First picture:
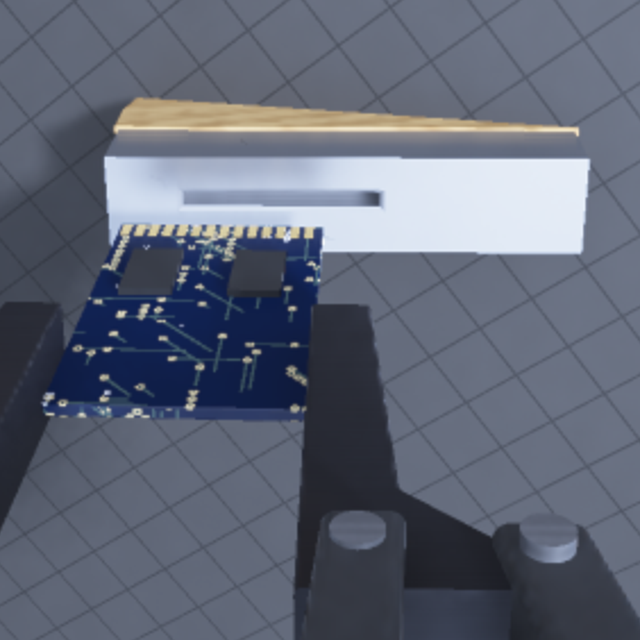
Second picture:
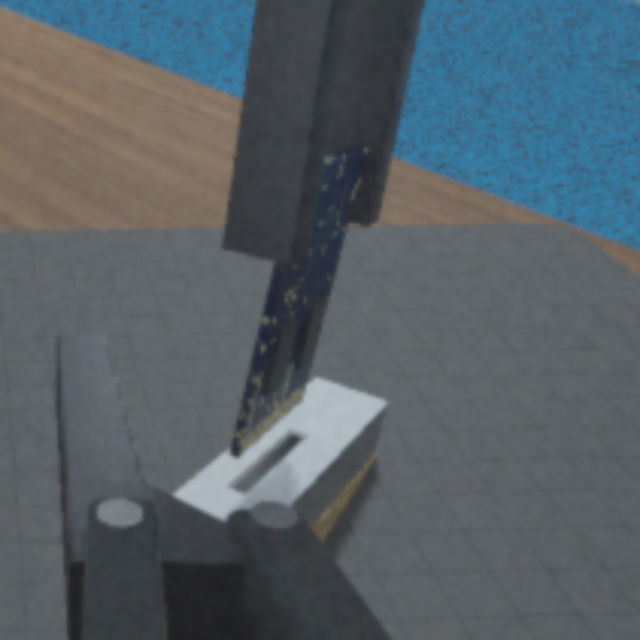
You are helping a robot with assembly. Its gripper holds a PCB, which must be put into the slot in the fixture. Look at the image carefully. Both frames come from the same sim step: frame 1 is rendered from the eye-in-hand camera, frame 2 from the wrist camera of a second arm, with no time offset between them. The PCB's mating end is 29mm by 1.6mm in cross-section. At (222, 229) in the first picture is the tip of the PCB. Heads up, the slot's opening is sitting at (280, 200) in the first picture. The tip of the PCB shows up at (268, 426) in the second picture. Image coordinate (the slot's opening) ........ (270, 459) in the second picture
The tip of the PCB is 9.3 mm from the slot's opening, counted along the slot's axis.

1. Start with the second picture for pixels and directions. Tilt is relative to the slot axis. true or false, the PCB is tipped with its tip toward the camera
false

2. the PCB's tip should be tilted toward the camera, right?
yes

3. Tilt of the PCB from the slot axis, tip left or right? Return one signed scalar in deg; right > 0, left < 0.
-1

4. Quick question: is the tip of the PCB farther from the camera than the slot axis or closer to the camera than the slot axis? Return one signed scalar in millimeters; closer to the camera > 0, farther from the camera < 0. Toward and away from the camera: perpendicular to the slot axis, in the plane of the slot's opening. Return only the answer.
7.8

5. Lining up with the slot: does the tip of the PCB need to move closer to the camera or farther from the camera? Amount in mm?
farther, 7.8 mm

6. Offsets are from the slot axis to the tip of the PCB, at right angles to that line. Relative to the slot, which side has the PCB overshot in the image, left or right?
Left

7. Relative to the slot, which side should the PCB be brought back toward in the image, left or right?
Right

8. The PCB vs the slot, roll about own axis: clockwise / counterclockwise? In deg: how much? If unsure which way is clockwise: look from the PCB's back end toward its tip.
0°
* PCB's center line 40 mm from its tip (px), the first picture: (181, 380)
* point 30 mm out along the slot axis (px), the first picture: (269, 290)
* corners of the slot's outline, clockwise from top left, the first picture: (181, 192), (380, 193), (380, 208), (182, 207)
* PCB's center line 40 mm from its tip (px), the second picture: (324, 198)
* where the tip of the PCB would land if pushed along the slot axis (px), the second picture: (257, 476)
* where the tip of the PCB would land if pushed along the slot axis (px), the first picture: (228, 204)
